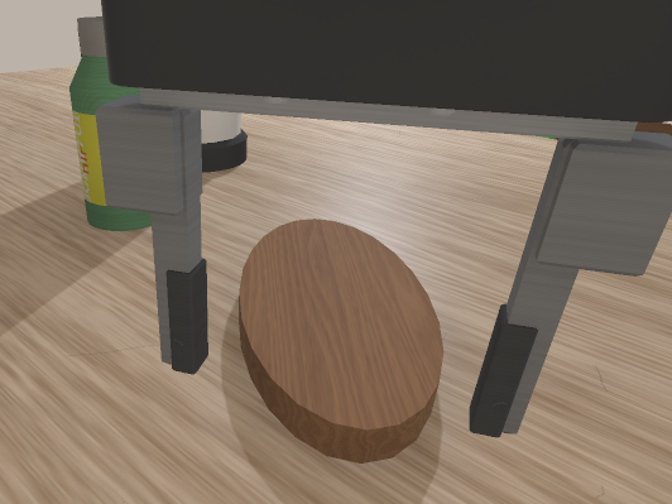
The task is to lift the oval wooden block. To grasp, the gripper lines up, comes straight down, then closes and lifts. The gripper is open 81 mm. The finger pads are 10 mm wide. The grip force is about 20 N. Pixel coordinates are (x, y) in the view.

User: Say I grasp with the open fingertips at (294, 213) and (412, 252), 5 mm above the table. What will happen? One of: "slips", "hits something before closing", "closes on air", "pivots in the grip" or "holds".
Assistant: closes on air
